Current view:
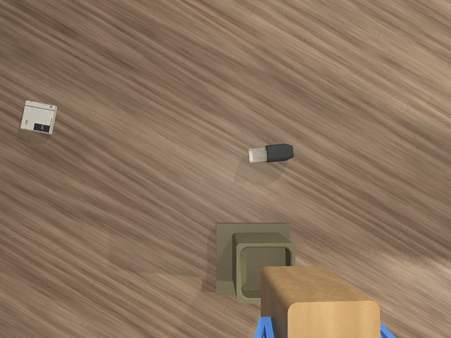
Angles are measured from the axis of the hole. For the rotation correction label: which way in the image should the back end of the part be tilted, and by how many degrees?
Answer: Left, 3°
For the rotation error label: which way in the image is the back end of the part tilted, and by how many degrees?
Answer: Right, 3°
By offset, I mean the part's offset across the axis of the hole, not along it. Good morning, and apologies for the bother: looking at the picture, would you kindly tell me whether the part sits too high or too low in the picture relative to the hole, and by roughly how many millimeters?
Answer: Too high, by 8.9 mm
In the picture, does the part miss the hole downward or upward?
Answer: It misses upward in the picture.
